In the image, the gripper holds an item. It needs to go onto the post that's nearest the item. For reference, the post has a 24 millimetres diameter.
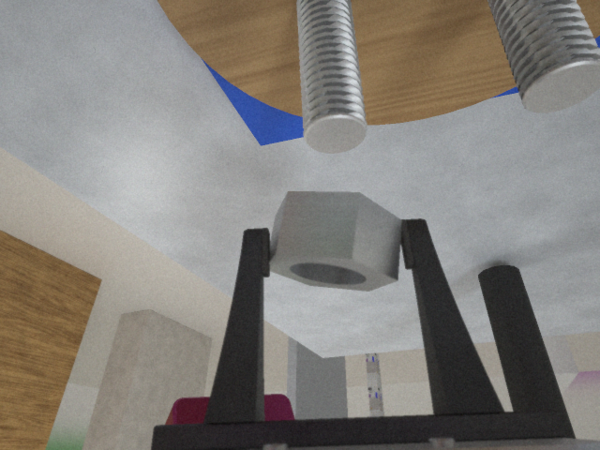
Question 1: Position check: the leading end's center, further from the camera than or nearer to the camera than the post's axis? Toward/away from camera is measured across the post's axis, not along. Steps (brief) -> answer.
Leading end at [335, 217], post at [335, 137]
Gap along the axis ≈ 30.8 mm
Pushed straight on, it lands at [329, 141]
Its miss has a component of 4.2 px further from the camera
Scale that way ≈ 1.59 px/mm
Offset = 4.2 / 1.59 = 2.6 mm
So: further
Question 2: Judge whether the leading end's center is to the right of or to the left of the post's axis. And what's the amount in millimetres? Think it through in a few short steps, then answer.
Leading end at [335, 217], post at [335, 137]
Gap along the axis ≈ 30.8 mm
Pushed straight on, it lands at [329, 141]
Its miss has a component of 6.9 px to the left
Scale that way ≈ 2.71 px/mm
Offset = 6.9 / 2.71 = 2.5 mm
So: 2.5 mm left
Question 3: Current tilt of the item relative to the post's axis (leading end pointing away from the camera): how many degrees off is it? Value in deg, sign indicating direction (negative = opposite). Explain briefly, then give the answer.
If it were straight, the item would be seen about 67° from end-on
It's seen about 67° from end-on
Its tail end leans 67 - 67 = 0°
So: 0
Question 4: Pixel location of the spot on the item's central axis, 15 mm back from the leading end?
[329, 258]
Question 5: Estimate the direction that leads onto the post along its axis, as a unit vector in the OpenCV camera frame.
[-0.04, -0.92, 0.38]
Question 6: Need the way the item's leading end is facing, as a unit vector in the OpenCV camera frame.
[0.16, -0.92, 0.35]
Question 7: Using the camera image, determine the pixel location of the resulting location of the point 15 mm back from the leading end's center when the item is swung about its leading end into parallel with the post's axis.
[338, 258]
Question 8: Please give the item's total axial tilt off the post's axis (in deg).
12
